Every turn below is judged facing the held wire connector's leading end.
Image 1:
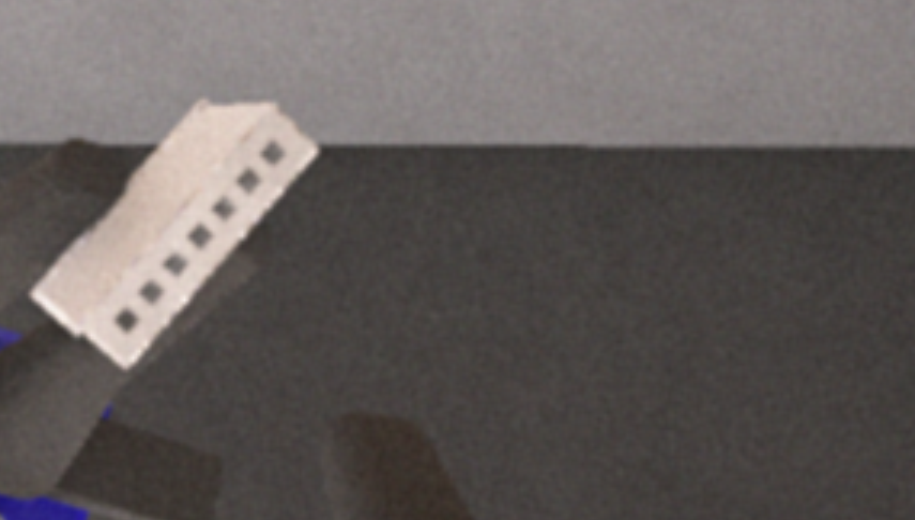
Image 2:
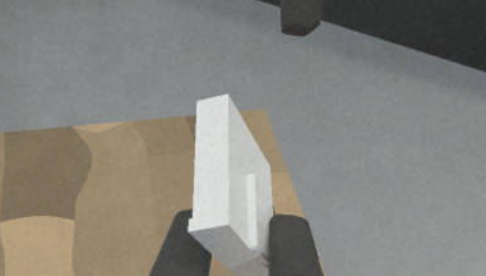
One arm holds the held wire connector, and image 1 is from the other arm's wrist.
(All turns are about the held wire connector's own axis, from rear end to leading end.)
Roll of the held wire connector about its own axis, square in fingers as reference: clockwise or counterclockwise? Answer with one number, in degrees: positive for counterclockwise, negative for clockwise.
-21.0
